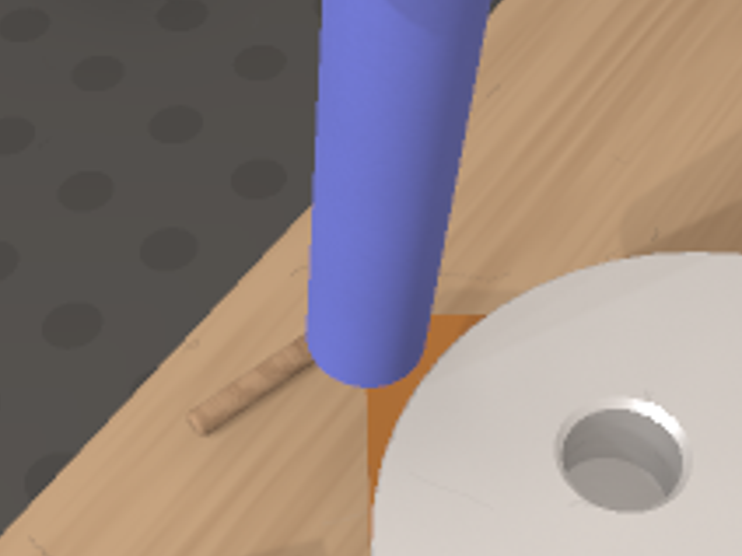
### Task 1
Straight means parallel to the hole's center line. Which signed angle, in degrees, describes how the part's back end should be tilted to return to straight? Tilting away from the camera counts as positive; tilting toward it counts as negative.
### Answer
+6°
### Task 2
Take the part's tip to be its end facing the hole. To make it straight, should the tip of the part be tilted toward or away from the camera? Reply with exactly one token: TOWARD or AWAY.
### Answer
TOWARD
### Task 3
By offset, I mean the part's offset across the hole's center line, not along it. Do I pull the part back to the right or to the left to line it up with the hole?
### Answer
right
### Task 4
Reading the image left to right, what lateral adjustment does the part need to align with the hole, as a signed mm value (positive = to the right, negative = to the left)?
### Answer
+38 mm
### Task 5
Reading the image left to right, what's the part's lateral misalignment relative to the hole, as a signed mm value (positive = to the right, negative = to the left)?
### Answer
-38 mm
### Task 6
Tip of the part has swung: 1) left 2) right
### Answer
1
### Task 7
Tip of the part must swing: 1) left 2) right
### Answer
2
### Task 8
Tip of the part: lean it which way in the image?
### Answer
Right
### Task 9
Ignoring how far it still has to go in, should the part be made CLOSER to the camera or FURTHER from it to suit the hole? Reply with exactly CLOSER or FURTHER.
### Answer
CLOSER
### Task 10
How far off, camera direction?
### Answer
11 mm too far from the camera.
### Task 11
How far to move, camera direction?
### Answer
11 mm toward the camera.
